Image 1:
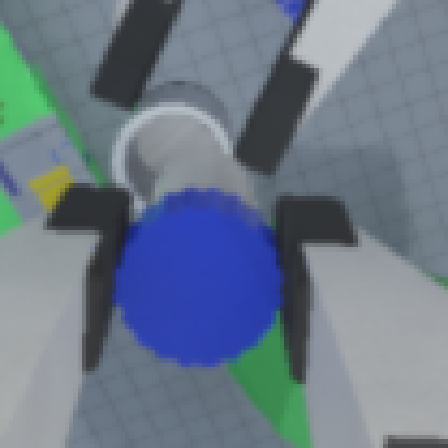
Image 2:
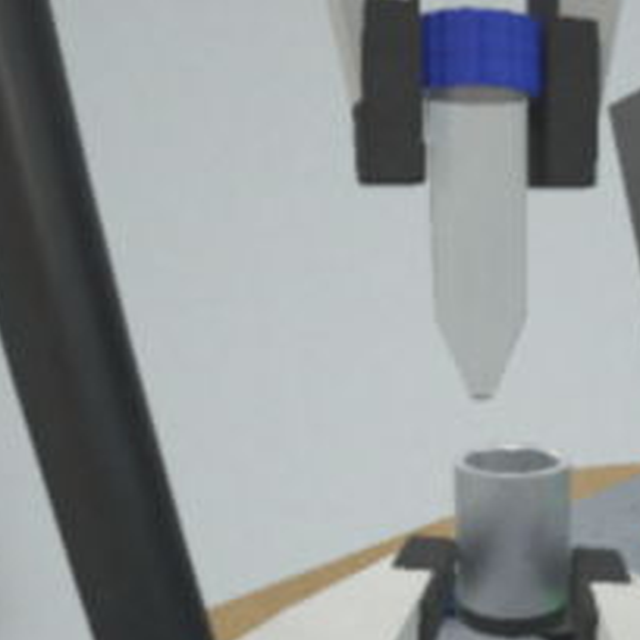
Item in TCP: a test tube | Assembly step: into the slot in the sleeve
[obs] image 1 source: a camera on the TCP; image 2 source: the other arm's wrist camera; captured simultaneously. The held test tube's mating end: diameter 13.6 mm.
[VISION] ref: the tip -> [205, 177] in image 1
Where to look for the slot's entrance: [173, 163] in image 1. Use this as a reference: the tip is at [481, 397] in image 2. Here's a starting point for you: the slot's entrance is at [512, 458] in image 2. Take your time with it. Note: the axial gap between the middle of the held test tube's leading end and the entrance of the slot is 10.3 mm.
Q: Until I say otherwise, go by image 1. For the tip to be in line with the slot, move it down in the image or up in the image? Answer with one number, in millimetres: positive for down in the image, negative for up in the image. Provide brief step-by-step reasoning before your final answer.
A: Tip at [205, 177], slot at [173, 163]
Gap along the axis ≈ 10.3 mm
Pushed straight in, it lands at [205, 162]
Its miss has a component of 0.8 px up in the image
Scale that way ≈ 6.18 px/mm
Offset = 0.8 / 6.18 = 0.1 mm
=> 0.1
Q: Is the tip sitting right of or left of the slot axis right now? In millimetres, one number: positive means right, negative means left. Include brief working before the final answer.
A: Tip at [205, 177], slot at [173, 163]
Gap along the axis ≈ 10.3 mm
Pushed straight in, it lands at [205, 162]
Its miss has a component of 32.7 px right
Scale that way ≈ 6.37 px/mm
Offset = 32.7 / 6.37 = 5.1 mm
=> 5.1
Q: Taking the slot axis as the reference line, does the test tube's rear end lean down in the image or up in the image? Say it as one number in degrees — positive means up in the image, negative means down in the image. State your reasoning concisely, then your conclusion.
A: Tip at [205, 177]
50 mm back along its center line: [199, 286]
If it were straight, that would be at [199, 286]
The difference has a component of 0.0 px up in the image
At about 9.45 px/mm, that's 0.0 / 9.45 = 0.0 mm
Its rear end leans asin(0.0 / 50) = 0° that way
=> 0
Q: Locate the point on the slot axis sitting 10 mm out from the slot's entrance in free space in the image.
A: [170, 177]
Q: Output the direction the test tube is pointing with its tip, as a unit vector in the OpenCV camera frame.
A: [-0.01, -0.16, 0.99]
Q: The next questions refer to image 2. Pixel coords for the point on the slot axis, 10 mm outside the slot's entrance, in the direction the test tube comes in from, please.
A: [512, 396]
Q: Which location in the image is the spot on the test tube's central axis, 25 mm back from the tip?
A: [478, 225]
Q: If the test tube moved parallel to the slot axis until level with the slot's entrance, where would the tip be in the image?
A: [482, 462]
